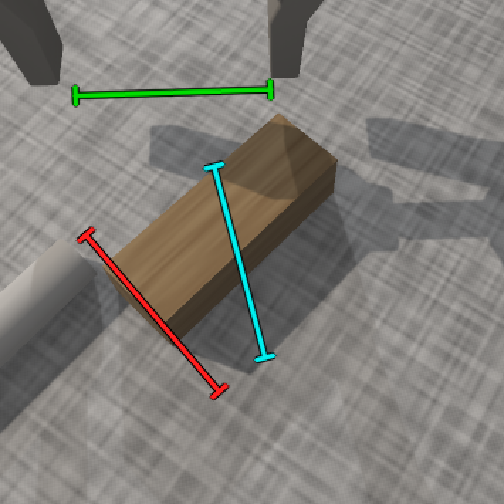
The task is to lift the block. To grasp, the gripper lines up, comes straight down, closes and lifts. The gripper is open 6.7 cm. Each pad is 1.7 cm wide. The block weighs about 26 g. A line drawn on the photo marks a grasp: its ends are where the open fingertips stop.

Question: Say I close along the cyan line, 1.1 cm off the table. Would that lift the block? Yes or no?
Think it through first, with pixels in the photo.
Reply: Open fingertips: [214, 166] and [265, 357]
Way in: clear.
The fingers overlap it by 1.1 cm from their tips.
Width at the pads: 3.3 cm
Once gripped, the pads press on it head-on.
Weight: about 26 g
Center of mass: [227, 226], 0.1 cm horizontally from the middle of where it's gripped
The pads can hold that.
Answer: Yes
